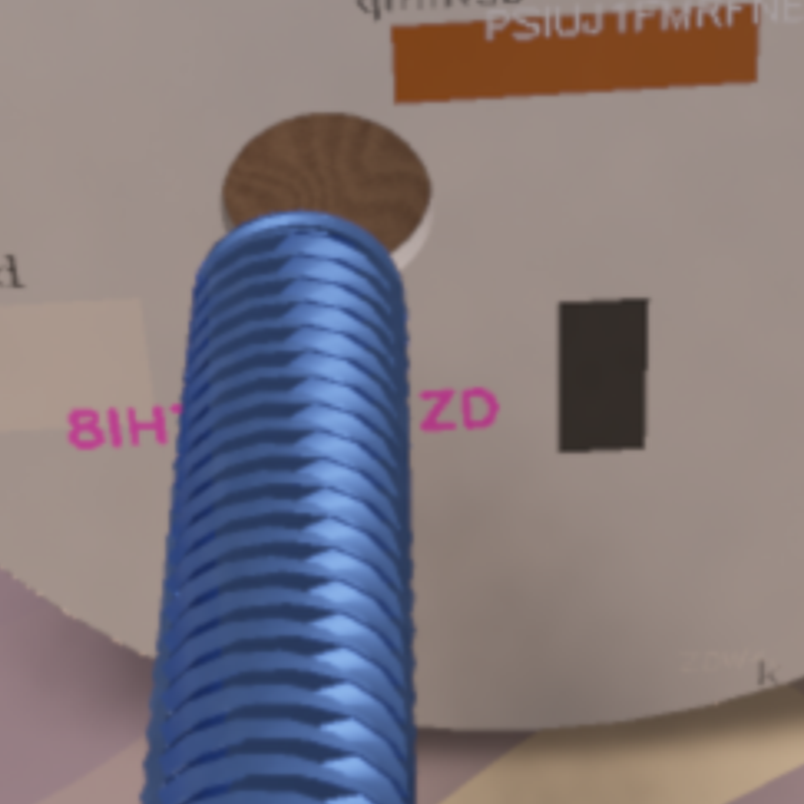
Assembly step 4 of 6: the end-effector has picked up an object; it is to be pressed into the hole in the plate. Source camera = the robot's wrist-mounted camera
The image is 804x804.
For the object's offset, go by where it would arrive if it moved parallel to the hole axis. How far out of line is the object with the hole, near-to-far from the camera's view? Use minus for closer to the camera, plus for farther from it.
-3 mm
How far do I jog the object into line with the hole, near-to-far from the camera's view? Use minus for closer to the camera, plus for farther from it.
+3 mm
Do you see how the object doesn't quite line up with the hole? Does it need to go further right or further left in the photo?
It needs to go further right.
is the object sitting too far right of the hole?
no
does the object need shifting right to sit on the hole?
yes
